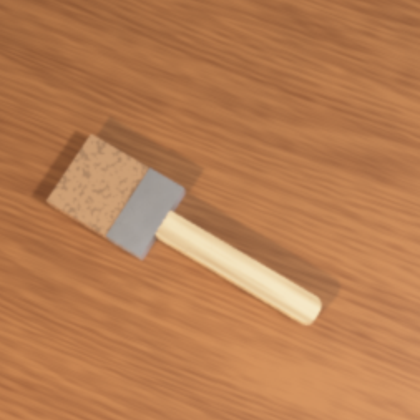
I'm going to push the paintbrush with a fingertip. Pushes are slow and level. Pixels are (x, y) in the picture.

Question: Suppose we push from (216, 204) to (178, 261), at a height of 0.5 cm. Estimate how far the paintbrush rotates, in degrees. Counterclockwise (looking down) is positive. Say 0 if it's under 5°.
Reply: -23
